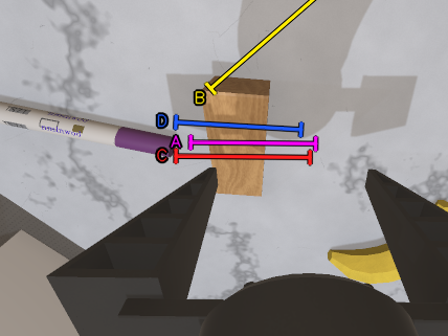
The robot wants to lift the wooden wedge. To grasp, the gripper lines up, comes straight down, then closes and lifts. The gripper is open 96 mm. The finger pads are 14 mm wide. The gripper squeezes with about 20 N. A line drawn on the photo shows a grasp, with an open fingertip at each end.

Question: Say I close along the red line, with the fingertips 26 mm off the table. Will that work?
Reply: No
